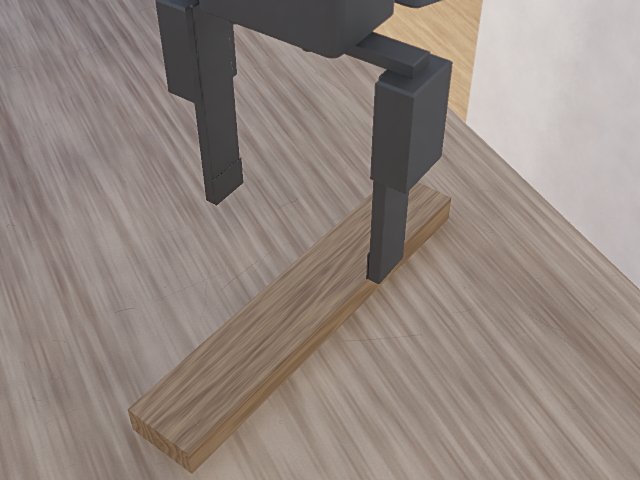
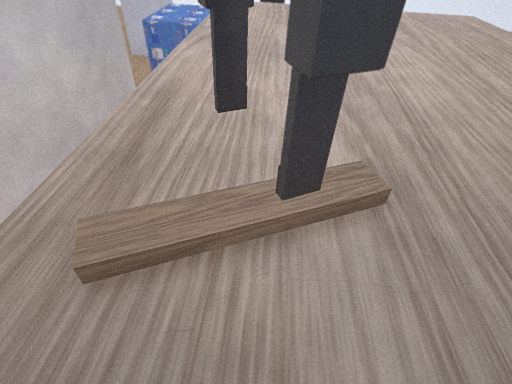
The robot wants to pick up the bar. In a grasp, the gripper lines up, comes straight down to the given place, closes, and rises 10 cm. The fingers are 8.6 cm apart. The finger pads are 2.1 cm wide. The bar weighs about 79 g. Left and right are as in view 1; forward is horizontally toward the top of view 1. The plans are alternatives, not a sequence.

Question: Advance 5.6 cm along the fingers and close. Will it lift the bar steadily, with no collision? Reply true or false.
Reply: true

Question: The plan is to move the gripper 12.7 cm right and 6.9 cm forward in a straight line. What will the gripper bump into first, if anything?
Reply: Nothing

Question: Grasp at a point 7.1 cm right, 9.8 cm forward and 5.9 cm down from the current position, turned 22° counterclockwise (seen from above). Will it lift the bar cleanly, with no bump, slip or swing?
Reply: No.

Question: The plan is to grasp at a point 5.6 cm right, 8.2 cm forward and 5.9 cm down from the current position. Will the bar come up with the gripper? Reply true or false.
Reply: true

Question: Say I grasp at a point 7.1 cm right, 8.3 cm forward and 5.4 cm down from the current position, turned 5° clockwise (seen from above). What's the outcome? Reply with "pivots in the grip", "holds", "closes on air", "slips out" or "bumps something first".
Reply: holds

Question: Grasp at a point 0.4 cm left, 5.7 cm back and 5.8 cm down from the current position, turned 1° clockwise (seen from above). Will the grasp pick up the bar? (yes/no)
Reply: no

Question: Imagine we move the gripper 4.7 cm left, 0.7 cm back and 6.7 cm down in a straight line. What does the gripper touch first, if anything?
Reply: The bar

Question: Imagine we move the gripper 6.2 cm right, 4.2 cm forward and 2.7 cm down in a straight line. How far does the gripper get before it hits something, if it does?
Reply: All the way

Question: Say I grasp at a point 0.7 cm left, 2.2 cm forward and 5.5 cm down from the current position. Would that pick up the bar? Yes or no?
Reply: Yes

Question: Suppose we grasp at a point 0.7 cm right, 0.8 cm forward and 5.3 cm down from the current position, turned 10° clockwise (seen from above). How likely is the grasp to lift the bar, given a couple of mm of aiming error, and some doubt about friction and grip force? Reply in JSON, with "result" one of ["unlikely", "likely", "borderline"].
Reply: {"result": "likely"}

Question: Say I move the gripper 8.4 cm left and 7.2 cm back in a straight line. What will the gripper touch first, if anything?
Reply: Nothing

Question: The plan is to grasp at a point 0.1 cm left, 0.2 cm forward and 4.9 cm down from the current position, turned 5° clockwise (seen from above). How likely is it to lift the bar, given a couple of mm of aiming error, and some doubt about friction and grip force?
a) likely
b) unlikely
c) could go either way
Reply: c

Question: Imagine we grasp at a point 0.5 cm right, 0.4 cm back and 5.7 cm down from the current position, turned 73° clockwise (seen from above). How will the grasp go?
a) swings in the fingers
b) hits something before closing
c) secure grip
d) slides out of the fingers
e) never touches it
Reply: b

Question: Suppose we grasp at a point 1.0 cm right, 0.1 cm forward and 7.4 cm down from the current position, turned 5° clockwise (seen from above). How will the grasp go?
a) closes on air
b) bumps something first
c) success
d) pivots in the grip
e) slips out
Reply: b
